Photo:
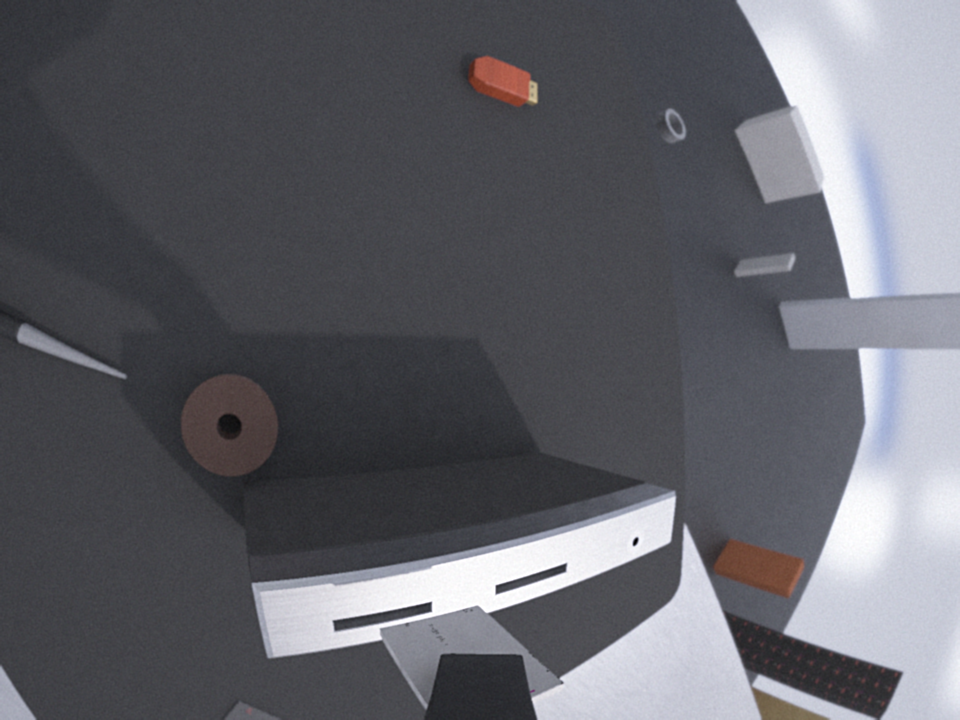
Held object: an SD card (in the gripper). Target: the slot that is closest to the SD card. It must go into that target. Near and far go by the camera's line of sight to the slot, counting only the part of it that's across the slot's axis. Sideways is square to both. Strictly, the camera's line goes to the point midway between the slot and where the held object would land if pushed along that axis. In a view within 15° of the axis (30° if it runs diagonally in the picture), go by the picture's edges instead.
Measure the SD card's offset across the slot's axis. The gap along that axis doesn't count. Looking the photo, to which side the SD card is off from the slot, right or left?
Right
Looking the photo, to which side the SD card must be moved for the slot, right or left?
Left
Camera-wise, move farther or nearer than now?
Farther
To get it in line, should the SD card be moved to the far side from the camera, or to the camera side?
To the far side from the camera, 1 mm.
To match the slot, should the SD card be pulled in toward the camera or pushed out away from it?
Pushed out
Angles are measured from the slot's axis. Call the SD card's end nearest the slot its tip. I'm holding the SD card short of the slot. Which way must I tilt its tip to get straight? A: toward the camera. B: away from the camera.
B
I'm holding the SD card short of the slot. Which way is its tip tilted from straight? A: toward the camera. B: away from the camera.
A
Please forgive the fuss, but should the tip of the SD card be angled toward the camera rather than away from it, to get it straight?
No
